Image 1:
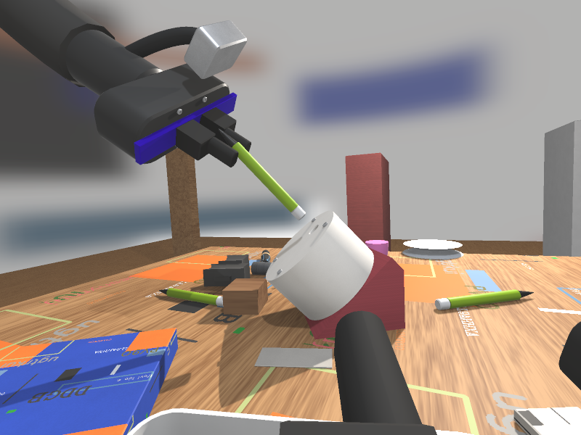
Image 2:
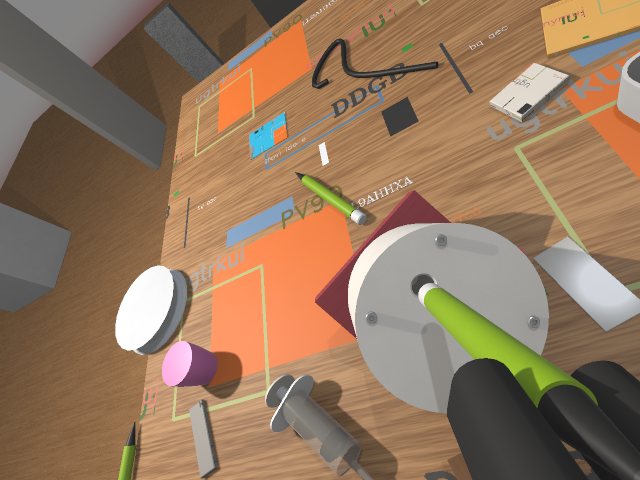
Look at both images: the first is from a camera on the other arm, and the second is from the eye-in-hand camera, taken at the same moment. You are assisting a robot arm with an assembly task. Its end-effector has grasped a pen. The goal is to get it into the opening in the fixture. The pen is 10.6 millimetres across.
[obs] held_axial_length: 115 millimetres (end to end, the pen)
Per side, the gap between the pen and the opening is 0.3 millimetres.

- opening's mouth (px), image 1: [313, 229]
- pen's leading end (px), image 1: [302, 217]
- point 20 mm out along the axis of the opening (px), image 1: [299, 215]
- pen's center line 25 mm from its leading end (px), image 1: [284, 198]
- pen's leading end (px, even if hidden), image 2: [430, 294]
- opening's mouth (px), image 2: [423, 286]
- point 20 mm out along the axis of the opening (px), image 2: [437, 295]
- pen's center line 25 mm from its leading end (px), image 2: [447, 309]
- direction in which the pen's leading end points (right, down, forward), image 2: [0.07, -0.06, 1.00]
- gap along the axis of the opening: 16 mm
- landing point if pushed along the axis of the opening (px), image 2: [420, 288]
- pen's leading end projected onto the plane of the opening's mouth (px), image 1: [314, 228]
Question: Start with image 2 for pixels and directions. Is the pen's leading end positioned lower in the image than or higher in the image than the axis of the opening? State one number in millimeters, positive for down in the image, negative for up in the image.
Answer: 1
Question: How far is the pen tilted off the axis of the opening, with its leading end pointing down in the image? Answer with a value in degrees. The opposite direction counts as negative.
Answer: -0.8
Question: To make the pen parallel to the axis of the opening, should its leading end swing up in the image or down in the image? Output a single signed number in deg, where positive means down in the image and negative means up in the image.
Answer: 0.8
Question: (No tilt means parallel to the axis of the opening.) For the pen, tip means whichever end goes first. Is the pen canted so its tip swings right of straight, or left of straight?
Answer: Right
